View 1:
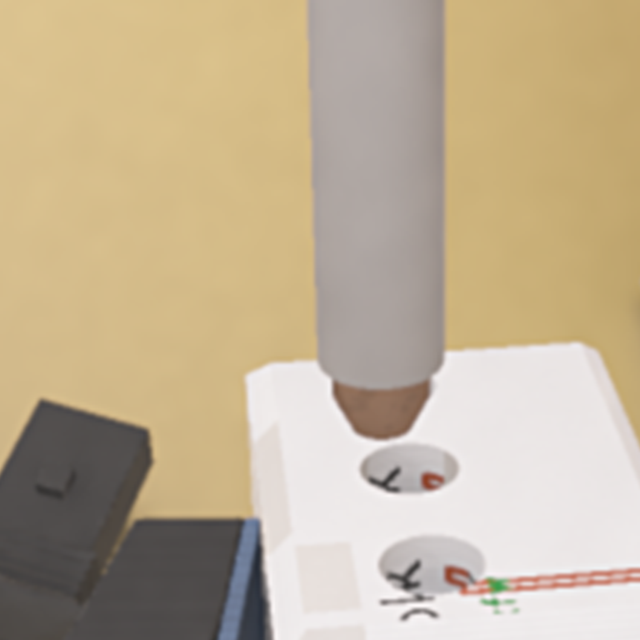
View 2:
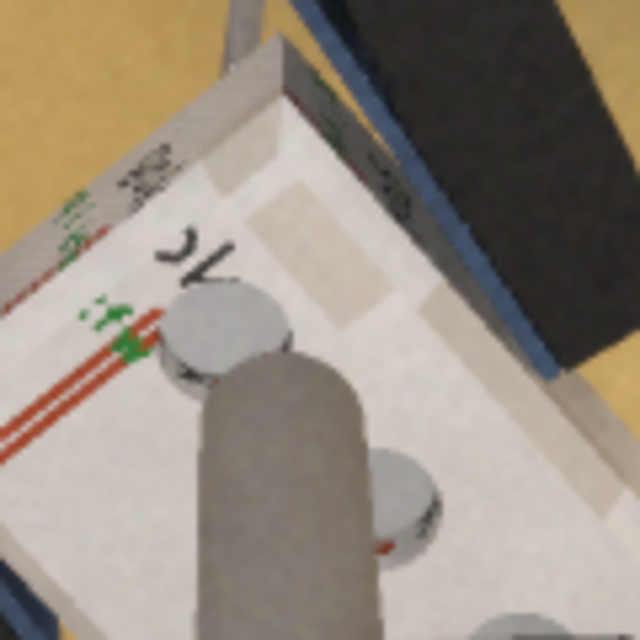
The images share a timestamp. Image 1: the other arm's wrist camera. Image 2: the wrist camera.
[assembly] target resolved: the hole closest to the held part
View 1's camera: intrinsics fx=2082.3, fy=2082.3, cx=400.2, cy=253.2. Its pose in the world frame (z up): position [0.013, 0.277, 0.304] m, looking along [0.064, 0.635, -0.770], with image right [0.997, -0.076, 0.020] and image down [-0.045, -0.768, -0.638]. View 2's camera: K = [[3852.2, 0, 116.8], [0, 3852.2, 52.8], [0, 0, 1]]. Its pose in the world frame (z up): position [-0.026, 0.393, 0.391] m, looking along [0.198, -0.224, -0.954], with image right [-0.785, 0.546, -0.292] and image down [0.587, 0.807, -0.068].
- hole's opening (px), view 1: [432, 564]
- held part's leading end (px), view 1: [382, 425]
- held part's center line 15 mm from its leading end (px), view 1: [379, 237]
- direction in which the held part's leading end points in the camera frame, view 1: [0.01, 0.91, 0.41]
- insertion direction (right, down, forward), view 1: [0.01, 0.91, 0.42]
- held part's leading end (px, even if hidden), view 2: [280, 391]
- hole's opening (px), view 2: [224, 343]
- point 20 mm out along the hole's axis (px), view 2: [223, 473]
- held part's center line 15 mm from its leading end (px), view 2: [284, 499]
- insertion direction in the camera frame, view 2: [0.03, -0.28, 0.96]
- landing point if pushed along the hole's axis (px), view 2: [278, 319]
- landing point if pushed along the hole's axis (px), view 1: [384, 561]
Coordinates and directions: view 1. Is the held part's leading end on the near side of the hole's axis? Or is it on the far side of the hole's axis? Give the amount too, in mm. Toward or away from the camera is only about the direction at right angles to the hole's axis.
0.5 mm to the far side
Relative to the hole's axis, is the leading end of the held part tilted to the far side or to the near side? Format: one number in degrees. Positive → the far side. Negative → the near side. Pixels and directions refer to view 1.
-0.7
